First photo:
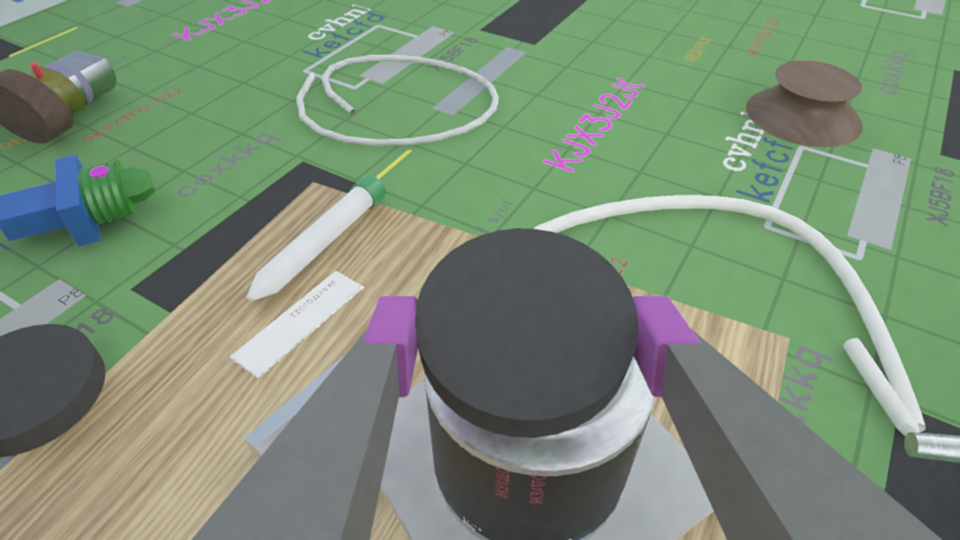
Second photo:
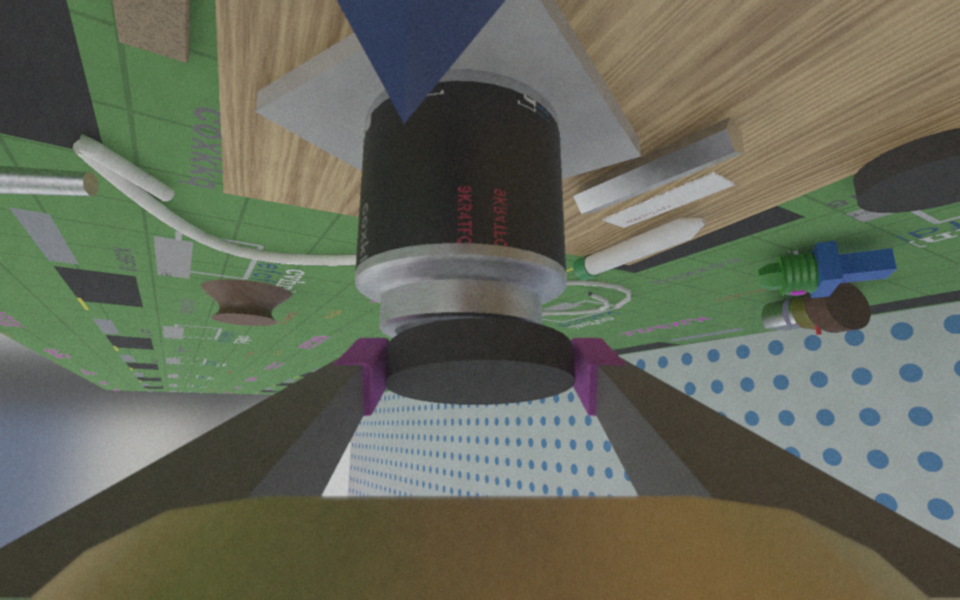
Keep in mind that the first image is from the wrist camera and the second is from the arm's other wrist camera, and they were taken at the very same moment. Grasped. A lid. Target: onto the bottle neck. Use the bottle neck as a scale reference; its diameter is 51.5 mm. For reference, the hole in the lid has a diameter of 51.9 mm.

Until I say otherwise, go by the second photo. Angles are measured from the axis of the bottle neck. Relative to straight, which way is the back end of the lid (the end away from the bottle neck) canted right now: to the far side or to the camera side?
Camera side

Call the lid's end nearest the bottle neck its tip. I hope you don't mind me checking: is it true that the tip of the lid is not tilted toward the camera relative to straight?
Yes

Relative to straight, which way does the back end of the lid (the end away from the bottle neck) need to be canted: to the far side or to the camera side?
Far side

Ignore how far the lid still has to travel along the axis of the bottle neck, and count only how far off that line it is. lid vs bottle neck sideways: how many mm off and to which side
5.8 mm, right

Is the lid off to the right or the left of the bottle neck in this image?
The right

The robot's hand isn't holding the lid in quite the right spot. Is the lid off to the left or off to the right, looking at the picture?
It's off to the right.

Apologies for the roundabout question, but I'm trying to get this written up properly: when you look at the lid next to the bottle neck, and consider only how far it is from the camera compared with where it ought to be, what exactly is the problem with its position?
It's too close to the camera
